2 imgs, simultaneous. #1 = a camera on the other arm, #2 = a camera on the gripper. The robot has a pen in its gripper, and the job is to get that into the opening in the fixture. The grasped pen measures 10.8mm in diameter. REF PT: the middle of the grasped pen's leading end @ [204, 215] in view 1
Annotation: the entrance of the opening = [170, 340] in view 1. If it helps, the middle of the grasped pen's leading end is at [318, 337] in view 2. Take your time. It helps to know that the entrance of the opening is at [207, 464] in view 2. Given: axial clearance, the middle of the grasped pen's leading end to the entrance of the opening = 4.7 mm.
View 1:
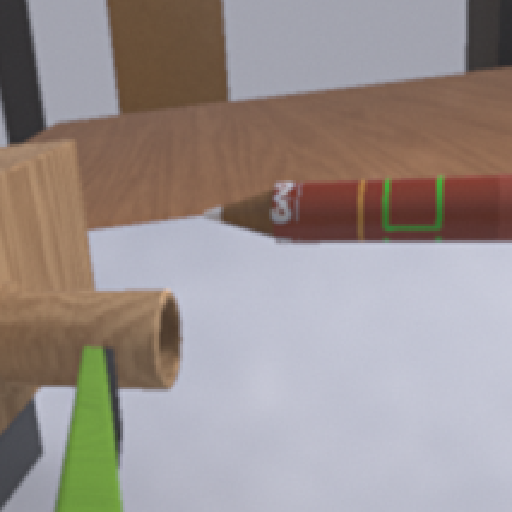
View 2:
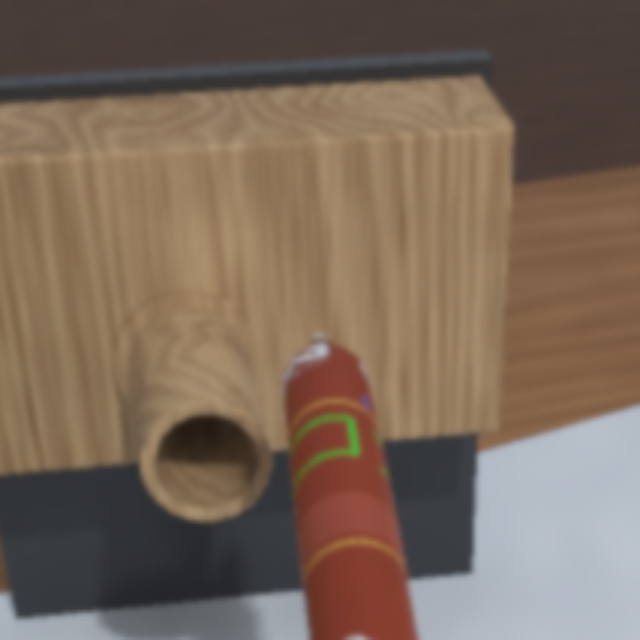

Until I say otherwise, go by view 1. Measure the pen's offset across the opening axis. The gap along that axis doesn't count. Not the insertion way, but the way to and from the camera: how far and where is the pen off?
9 mm too far from the camera

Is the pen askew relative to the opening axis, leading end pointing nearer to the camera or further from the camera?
Further

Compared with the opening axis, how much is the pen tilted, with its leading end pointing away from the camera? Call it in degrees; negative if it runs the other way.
+4

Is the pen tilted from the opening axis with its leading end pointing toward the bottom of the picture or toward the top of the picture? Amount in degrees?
Up, 2°

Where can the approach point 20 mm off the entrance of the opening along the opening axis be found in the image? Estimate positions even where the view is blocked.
[284, 341]

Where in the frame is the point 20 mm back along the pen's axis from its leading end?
[314, 212]

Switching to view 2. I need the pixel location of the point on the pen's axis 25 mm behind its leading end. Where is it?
[332, 431]

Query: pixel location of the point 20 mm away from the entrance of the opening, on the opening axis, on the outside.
[221, 539]

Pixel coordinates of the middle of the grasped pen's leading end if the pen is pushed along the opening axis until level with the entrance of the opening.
[313, 321]

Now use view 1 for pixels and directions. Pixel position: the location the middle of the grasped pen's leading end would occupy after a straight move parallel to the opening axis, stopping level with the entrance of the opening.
[180, 216]
